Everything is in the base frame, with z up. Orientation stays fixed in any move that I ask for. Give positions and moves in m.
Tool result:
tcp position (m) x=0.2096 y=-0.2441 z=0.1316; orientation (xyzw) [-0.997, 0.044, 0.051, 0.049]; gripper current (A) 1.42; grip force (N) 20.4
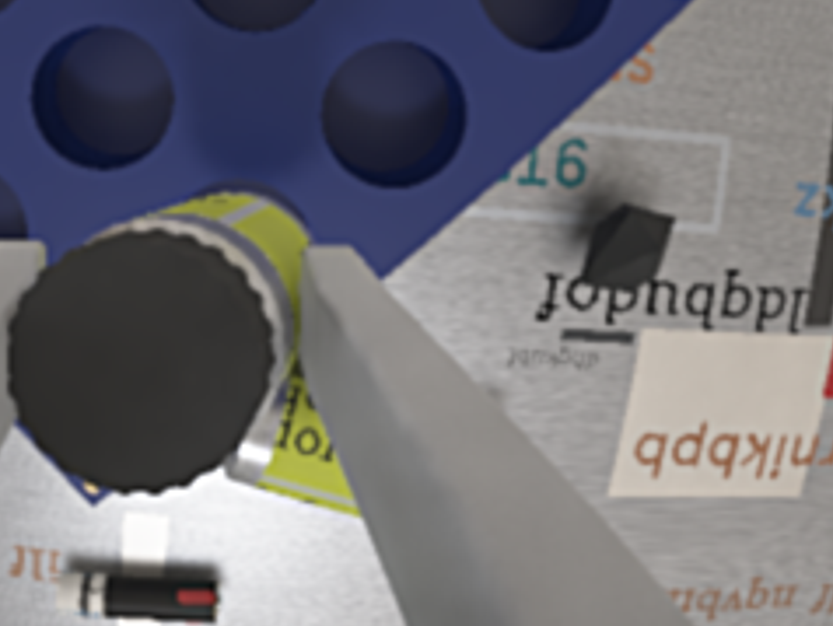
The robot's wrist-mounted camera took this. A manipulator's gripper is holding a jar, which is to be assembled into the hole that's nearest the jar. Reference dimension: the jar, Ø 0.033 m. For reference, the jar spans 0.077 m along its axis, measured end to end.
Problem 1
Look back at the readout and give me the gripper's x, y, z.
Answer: x=0.2096 y=-0.2441 z=0.1316
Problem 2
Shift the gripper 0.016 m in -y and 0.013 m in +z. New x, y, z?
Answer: x=0.2096 y=-0.2601 z=0.1446
